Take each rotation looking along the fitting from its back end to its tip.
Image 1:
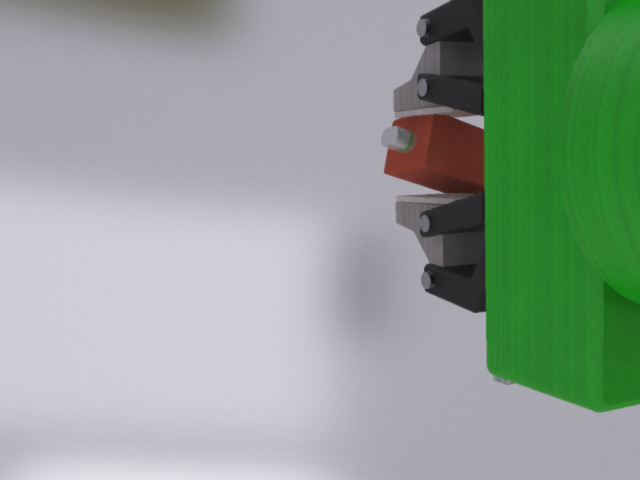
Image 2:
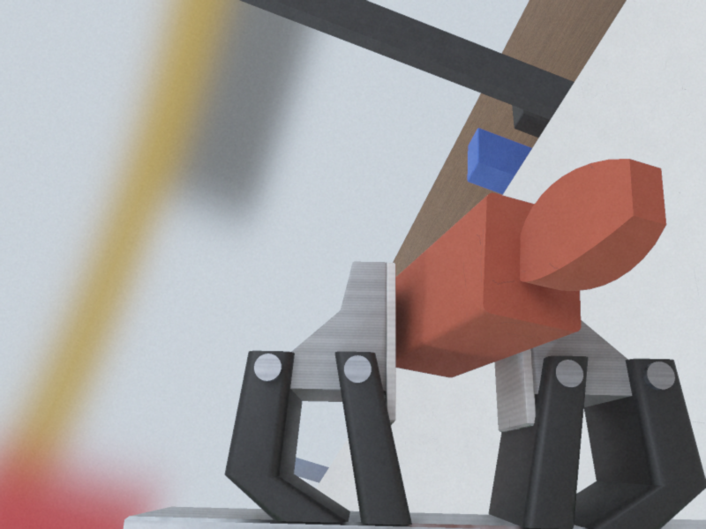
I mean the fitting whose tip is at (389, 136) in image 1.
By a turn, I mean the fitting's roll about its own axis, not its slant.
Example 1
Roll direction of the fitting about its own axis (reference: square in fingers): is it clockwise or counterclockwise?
clockwise
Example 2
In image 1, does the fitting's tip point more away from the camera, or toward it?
toward
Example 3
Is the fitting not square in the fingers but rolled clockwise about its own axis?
yes
